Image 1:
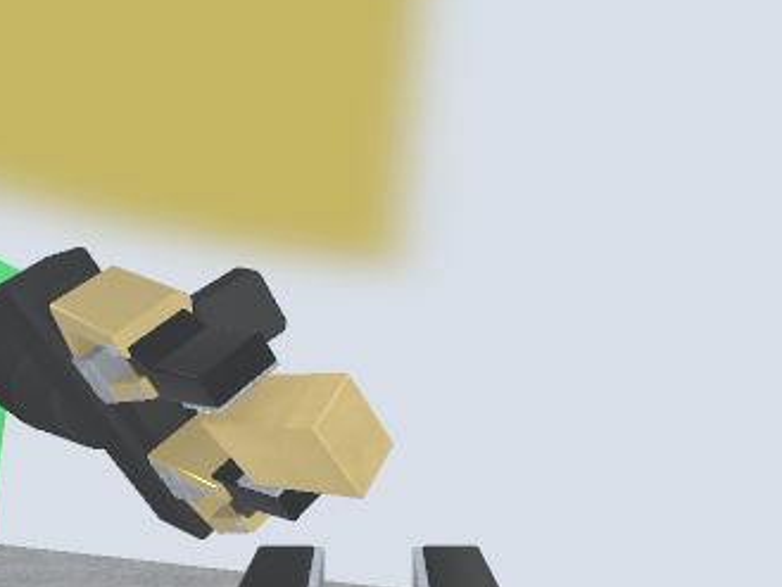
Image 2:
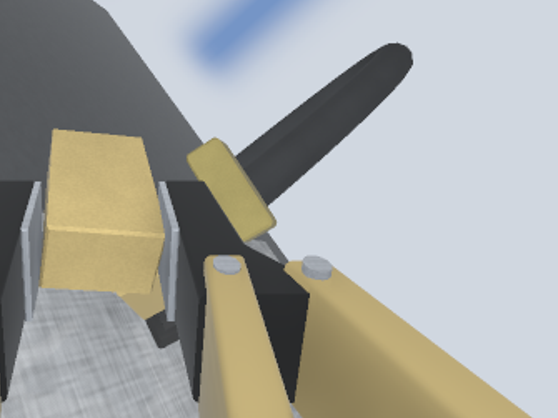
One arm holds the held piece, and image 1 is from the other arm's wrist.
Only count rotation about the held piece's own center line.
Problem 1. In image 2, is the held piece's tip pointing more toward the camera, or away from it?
Away
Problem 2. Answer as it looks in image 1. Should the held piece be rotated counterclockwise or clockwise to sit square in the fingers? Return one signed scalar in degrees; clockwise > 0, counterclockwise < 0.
8
